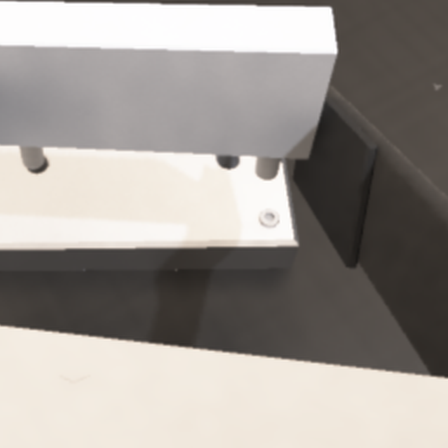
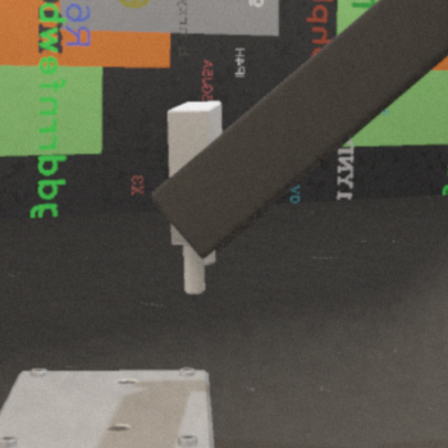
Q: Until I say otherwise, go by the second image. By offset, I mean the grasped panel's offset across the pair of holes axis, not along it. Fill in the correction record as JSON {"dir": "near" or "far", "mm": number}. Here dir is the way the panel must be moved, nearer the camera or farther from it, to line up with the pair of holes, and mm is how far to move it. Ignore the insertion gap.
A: {"dir": "near", "mm": 3}
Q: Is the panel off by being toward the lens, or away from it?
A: Away from the lens, 3 mm.
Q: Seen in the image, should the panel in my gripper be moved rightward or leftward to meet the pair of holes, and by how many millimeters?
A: Leftward, 18 mm
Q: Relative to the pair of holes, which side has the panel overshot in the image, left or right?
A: Right
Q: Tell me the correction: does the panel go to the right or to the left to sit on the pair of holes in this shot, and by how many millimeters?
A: To the left, 18 millimeters
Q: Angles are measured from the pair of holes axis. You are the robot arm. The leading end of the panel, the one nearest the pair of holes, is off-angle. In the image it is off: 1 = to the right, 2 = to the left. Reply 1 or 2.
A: 1
